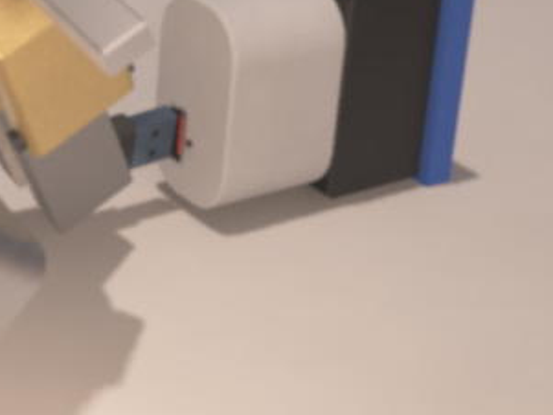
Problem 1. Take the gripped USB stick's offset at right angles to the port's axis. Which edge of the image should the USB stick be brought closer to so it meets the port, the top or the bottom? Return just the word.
bottom
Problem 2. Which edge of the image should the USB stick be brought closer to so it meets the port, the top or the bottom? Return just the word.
bottom
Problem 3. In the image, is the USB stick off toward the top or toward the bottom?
Top
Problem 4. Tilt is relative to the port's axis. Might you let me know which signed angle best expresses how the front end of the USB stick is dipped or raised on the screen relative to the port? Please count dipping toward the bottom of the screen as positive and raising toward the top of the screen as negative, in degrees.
-4°
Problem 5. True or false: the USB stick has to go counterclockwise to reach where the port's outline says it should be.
True.
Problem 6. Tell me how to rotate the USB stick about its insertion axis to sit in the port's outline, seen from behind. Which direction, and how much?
Counterclockwise, 12 degrees
